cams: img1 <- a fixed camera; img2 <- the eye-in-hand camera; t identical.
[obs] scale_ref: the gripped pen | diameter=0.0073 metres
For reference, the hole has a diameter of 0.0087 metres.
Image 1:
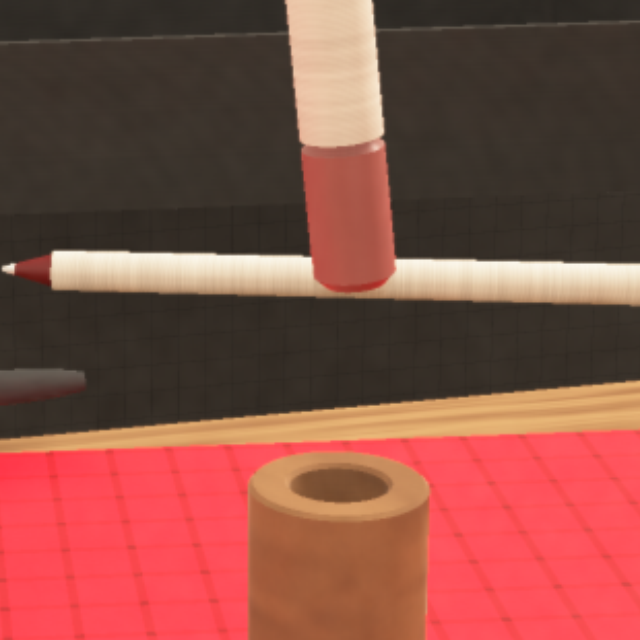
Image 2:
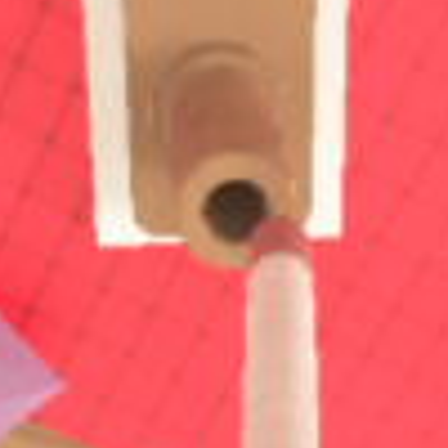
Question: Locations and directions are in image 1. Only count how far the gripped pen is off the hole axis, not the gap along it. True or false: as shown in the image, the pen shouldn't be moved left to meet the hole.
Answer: False

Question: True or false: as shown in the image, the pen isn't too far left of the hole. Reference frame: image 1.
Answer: True

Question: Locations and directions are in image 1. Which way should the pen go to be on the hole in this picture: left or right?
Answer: left

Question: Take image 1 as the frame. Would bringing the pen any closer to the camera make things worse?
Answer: No

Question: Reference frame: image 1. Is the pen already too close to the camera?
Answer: No

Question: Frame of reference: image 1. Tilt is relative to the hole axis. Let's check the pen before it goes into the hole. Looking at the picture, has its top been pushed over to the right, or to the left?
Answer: Left

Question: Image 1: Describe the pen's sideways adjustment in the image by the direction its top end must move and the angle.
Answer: Right, 6.0°

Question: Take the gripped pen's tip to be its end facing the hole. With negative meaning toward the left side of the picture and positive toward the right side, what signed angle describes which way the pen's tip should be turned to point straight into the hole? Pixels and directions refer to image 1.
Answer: -6.0°
